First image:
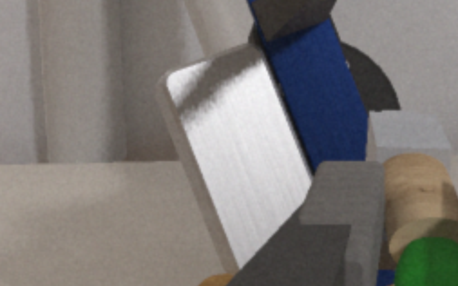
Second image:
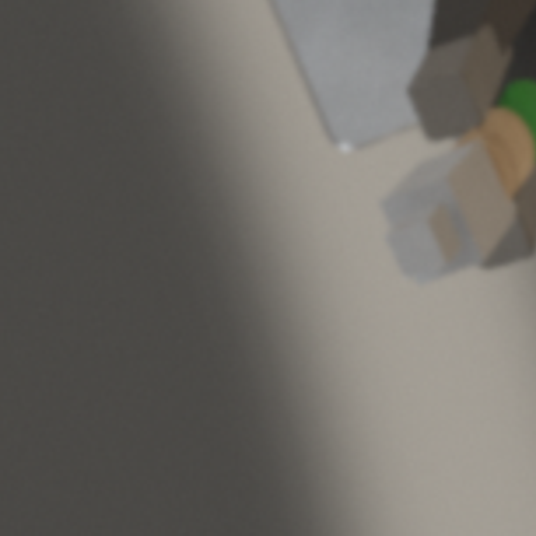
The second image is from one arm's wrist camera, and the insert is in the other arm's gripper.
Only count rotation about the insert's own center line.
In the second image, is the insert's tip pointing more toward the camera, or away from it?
toward
